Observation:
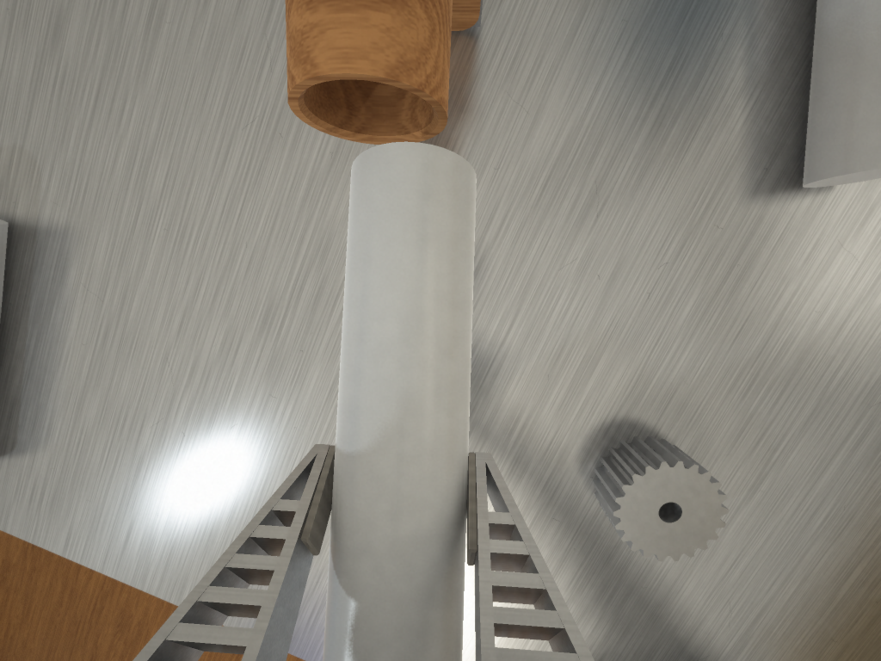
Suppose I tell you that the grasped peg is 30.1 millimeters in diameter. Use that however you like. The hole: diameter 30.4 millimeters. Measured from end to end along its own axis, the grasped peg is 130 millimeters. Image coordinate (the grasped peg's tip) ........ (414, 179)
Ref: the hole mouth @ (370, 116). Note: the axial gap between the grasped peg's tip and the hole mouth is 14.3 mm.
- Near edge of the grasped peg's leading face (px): (420, 142)
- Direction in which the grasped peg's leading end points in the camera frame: [0.04, -1.00, 0.08]
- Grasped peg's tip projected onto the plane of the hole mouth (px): (416, 115)

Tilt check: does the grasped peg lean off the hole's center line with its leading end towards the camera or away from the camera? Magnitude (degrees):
13.3° away

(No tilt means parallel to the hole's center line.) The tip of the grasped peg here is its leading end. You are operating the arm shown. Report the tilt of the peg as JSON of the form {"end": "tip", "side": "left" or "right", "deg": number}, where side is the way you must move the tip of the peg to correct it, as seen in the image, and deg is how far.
{"end": "tip", "side": "left", "deg": 1.6}

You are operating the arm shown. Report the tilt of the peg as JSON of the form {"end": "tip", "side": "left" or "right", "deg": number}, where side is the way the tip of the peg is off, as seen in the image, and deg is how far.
{"end": "tip", "side": "right", "deg": 1.6}

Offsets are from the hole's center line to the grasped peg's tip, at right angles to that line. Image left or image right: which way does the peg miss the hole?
Image right

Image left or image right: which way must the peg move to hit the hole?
Image left

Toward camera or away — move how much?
3.0 mm away from the camera.

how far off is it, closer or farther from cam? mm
closer, 3.0 mm
